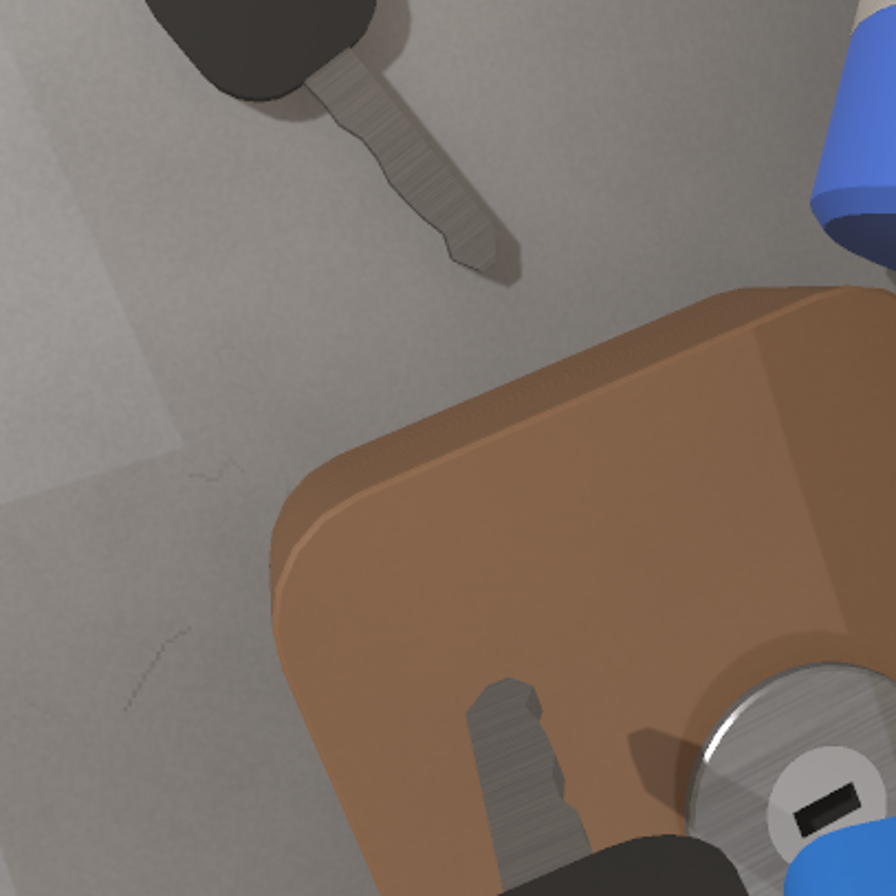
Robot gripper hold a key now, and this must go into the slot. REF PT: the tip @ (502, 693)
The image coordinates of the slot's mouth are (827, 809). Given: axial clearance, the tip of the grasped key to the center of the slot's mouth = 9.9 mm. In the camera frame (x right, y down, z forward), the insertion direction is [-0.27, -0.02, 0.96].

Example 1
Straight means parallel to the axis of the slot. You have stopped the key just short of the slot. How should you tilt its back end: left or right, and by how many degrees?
Right, 2°
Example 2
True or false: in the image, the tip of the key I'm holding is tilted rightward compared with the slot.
True
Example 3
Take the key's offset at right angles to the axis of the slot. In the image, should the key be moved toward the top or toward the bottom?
Bottom
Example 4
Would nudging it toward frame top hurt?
Yes
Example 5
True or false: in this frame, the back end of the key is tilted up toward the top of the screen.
False
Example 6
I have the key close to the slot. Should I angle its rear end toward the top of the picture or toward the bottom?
Top
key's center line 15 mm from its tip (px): (529, 790)
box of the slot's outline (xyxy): [792, 781, 862, 838]
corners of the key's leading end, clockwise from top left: (486, 685), (508, 676), (518, 701), (496, 710)
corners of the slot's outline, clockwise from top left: (792, 813), (852, 781), (862, 806), (802, 838)
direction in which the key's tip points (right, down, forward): [-0.22, -0.20, 0.95]
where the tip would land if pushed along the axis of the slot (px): (483, 662)
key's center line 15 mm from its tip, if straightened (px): (538, 752)
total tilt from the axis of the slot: 11°
